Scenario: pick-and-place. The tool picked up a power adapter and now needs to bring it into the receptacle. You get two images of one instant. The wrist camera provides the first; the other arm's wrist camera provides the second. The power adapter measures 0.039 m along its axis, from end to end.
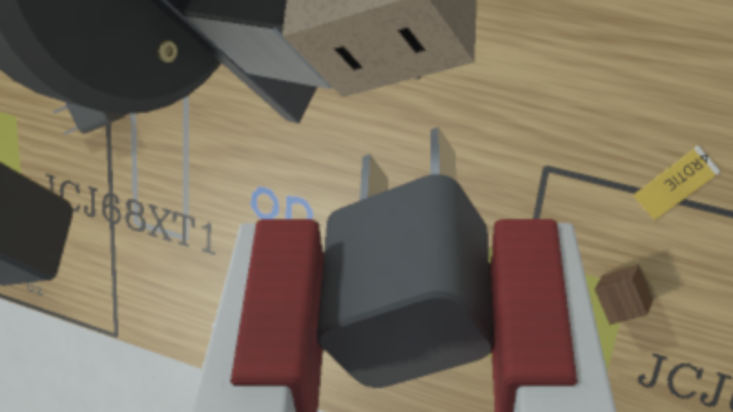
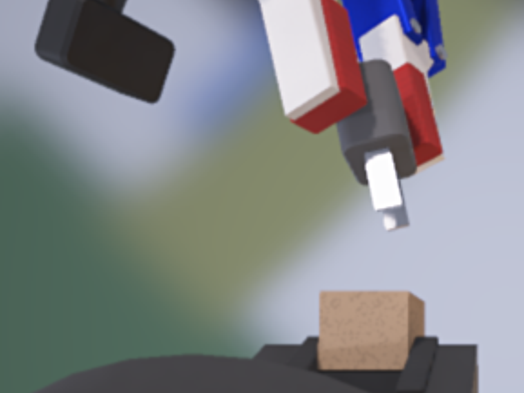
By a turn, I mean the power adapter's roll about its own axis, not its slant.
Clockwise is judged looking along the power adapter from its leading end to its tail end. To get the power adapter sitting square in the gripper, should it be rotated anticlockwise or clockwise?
anticlockwise
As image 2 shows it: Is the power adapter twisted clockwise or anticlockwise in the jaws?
clockwise
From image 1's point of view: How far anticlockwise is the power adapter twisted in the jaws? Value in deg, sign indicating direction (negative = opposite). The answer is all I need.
+27
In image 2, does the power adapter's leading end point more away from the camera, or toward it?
toward
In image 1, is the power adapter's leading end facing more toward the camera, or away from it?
away
